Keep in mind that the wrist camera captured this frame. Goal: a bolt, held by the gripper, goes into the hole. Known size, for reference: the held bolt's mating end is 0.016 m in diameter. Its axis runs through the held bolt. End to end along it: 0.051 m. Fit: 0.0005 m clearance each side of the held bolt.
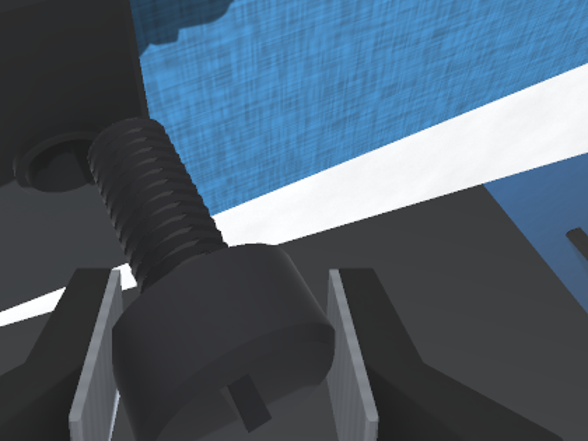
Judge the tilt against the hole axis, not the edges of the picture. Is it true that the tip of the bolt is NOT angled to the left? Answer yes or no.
no
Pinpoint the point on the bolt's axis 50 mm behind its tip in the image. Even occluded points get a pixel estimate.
x=245, y=400
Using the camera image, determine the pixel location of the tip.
x=126, y=146
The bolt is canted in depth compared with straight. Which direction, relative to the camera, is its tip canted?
Away from the camera
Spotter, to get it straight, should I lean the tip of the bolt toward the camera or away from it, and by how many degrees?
Toward the camera, 4.9°
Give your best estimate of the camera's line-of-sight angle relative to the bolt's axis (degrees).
49.2°
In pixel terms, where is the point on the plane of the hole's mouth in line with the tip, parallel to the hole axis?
x=116, y=116
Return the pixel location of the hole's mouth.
x=68, y=166
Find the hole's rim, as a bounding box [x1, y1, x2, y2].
[26, 139, 108, 192]
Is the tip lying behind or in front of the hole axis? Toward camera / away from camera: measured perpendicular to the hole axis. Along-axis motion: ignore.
in front
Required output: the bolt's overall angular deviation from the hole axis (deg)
6.0°
